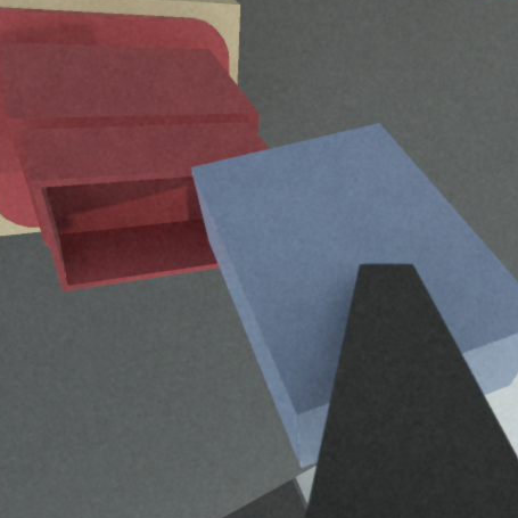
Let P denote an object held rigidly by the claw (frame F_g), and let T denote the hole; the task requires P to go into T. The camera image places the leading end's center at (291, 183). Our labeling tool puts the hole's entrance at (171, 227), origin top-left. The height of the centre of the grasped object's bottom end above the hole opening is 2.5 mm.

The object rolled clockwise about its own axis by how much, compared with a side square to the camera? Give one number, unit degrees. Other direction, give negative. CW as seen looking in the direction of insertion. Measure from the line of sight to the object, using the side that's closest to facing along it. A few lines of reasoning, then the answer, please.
Across its leading end, its midline runs from (200, 207) to (375, 162)
Square to the camera, that would run from (215, 234) to (371, 131)
So it's rolled about 23° clockwise
=> 23

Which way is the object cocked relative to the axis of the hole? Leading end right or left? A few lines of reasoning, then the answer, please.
Leading end at (291, 183)
20 mm back along its center line: (330, 248)
If it were straight, that would be at (334, 242)
The difference has a component of 5.4 px left
At about 5.53 px/mm, that's 5.4 / 5.53 = 1.0 mm
Its back end leans asin(1.0 / 20) = 3° that way, so its leading end points right
=> Right

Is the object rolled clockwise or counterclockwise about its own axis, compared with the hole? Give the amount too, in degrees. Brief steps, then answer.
Across its leading end, its midline runs from (200, 207) to (375, 162)
Matched to the hole, that would run from (198, 190) to (371, 178)
So it's rolled about 12° counterclockwise
=> Counterclockwise, 12°

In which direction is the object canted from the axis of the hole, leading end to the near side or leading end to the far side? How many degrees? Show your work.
If it were straight, the object would be seen about 39° from end-on
It's seen about 41° from end-on
Its back end leans 41 - 39 = 2° to the far side, so its leading end points to the near side
=> Near side, 2°

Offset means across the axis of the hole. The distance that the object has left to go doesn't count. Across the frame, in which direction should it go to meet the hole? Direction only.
left
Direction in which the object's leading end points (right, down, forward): [-0.38, -0.76, 0.53]
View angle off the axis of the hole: 37°
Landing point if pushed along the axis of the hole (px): (286, 177)
